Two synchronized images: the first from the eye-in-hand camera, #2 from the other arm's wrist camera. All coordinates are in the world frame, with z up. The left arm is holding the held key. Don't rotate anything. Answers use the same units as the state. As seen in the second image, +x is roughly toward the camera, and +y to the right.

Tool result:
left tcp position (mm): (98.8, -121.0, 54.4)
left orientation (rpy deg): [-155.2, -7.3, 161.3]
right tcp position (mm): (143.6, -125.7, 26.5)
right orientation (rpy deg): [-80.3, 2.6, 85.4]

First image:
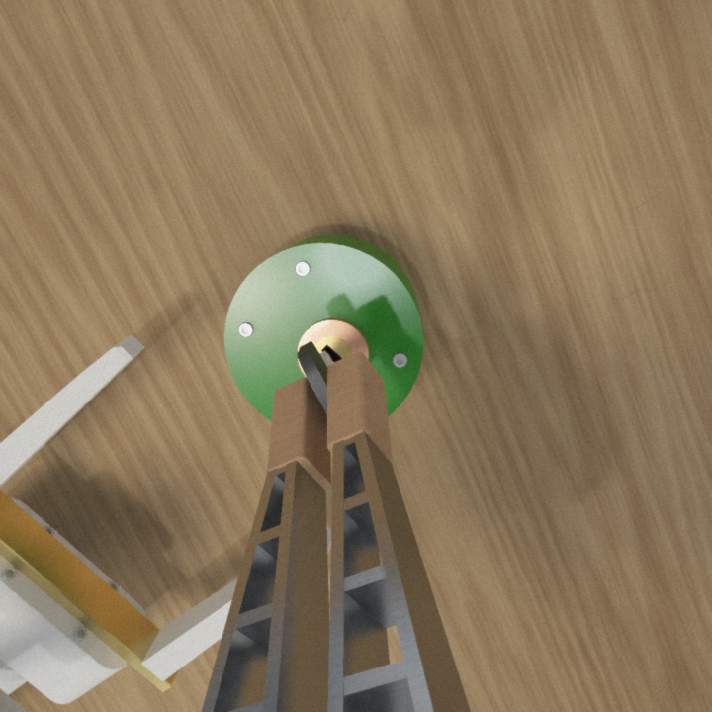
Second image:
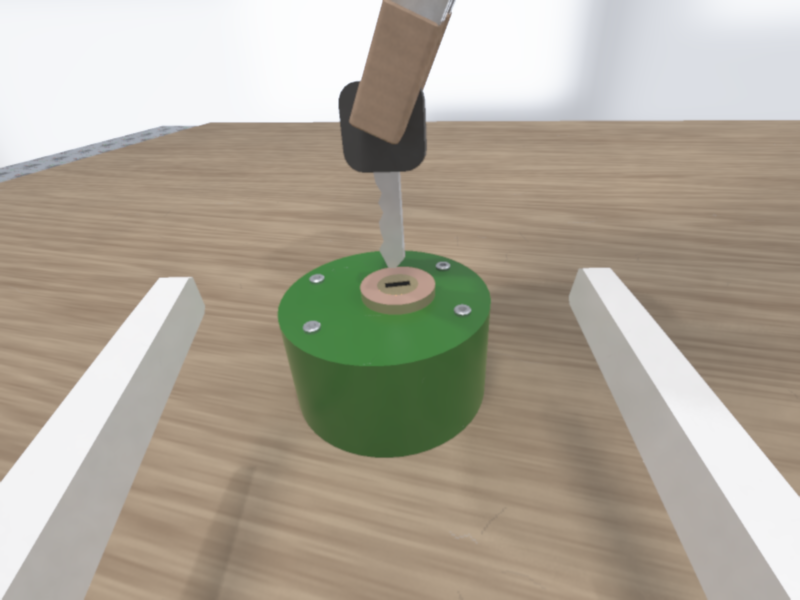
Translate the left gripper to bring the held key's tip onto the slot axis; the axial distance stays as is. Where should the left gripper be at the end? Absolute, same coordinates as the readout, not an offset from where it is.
(98.3, -119.9, 54.4)
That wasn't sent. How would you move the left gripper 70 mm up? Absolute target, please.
(98.8, -121.0, 124.4)
